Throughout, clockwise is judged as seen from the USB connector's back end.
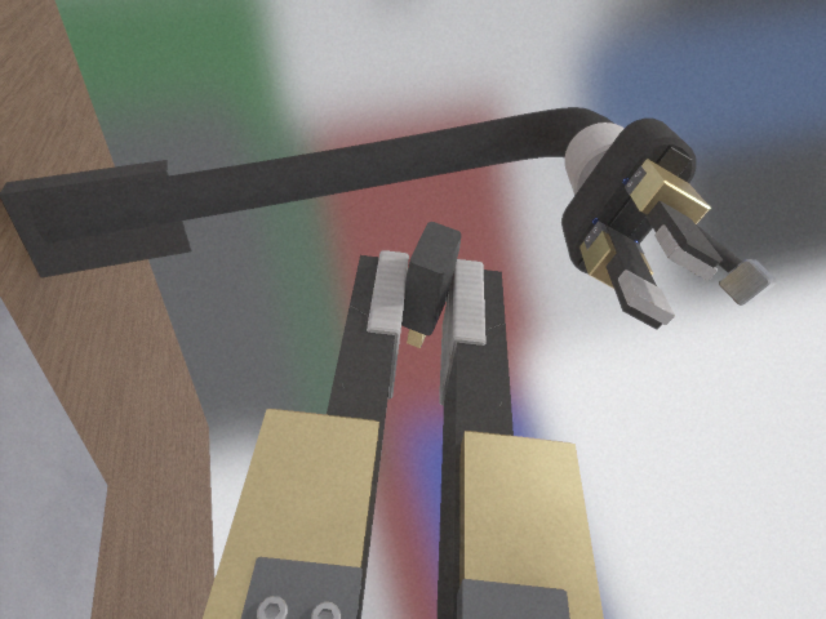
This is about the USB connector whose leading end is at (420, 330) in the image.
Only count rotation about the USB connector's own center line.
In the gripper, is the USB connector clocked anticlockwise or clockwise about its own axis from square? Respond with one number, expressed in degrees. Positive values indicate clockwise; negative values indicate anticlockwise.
16.4
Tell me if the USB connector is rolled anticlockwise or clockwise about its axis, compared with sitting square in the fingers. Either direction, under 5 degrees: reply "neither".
clockwise
